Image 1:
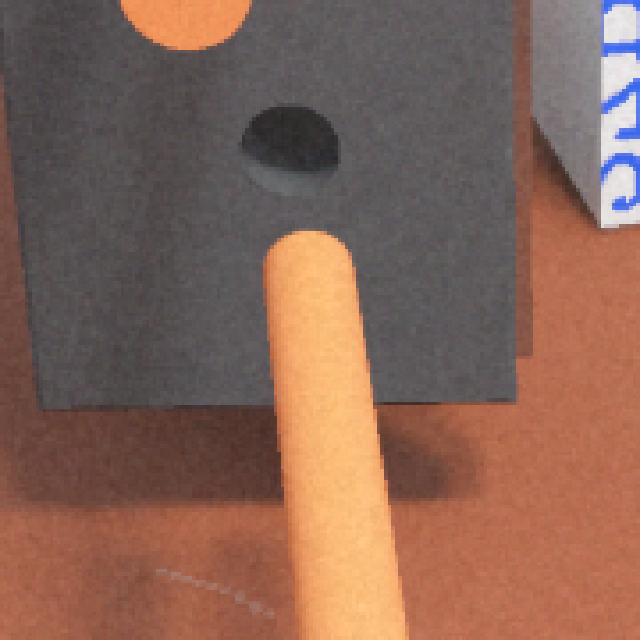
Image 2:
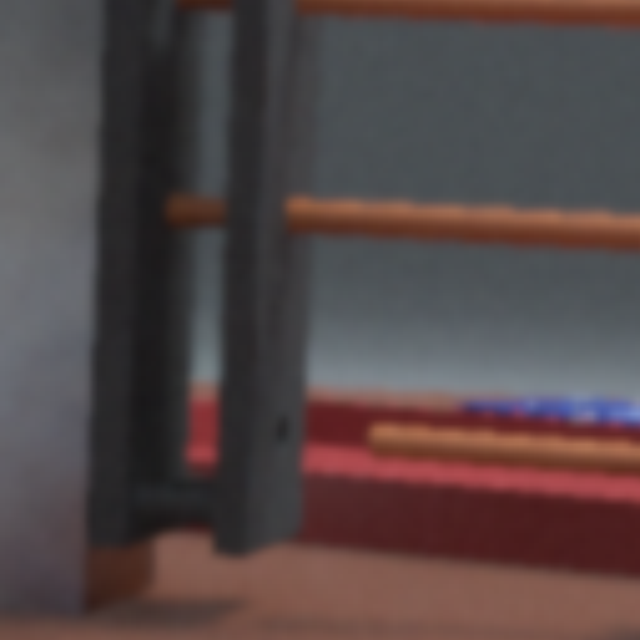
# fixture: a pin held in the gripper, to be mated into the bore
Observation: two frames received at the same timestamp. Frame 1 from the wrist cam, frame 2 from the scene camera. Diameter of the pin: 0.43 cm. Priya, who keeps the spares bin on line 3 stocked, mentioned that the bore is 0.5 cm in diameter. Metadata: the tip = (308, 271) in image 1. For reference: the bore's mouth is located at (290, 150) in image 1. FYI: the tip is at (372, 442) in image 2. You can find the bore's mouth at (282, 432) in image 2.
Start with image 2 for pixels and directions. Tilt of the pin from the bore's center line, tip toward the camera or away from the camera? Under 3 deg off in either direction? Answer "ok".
toward
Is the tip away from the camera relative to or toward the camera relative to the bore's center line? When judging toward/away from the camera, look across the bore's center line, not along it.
away
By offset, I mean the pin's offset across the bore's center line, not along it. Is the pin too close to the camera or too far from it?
Too far
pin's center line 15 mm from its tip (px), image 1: (328, 436)
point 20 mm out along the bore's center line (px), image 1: (272, 341)
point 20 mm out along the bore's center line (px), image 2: (428, 442)
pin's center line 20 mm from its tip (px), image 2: (520, 453)
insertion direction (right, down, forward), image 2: [-0.98, -0.06, 0.16]
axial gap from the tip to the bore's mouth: 12 mm
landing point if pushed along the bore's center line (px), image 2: (285, 436)
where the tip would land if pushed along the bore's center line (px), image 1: (316, 160)
